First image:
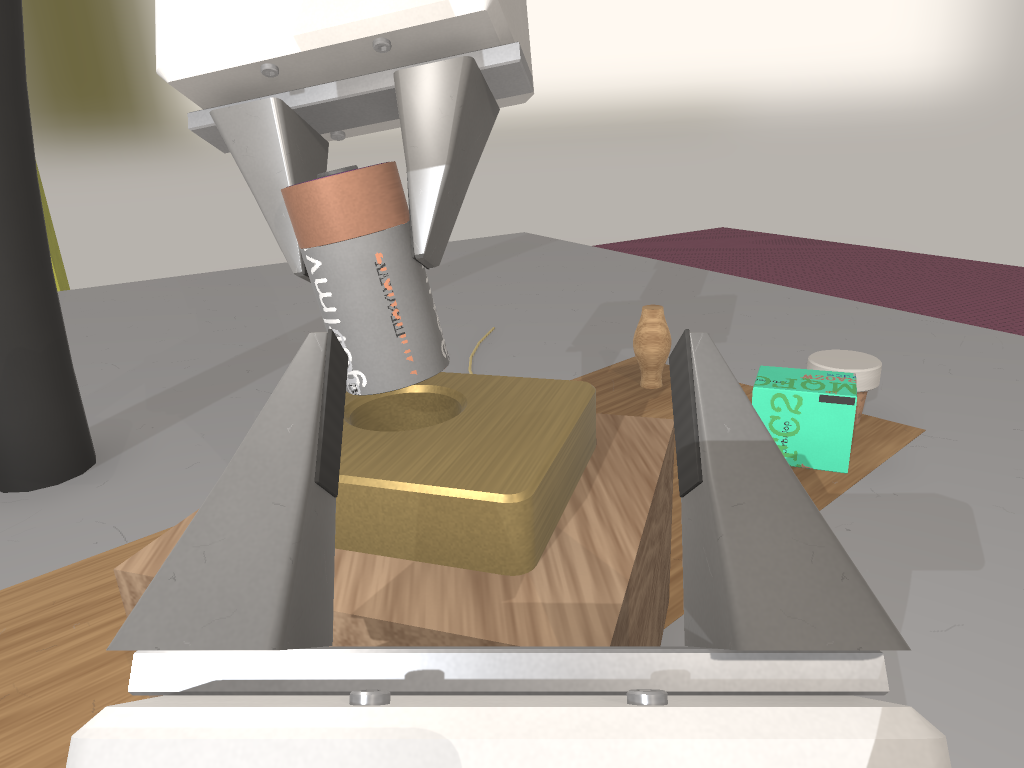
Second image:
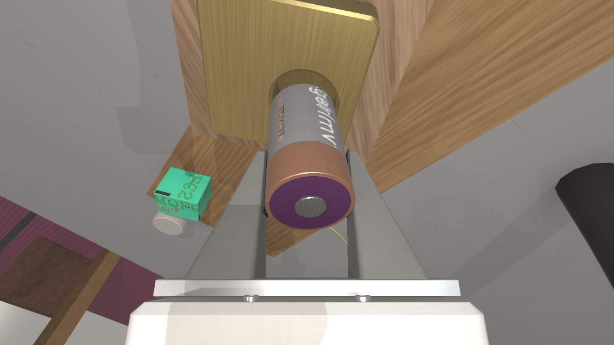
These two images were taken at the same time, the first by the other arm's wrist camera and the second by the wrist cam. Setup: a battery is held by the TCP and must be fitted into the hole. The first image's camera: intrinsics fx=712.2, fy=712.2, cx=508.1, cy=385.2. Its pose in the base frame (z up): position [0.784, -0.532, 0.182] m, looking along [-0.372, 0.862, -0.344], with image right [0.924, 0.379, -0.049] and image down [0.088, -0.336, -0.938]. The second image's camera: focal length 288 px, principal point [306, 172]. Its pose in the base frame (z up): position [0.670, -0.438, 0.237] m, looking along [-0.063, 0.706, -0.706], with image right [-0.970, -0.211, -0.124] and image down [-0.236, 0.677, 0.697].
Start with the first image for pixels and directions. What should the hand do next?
Tilt the battery's rear end 10° right and 3° toward the camera, pivoting on its leading end. Shift the battery 1 mm right. Then guide it straight in.
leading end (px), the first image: [398, 375]
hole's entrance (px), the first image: [405, 406]
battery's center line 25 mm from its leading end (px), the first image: [375, 297]
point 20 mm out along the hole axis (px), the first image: [398, 345]
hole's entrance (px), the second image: [303, 103]
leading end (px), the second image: [302, 113]
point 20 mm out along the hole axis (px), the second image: [298, 124]
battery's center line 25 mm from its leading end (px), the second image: [304, 143]
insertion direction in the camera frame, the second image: [0.12, -0.70, 0.71]
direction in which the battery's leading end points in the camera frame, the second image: [-0.06, -0.70, 0.71]
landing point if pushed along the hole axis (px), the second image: [304, 102]
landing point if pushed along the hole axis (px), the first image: [402, 407]
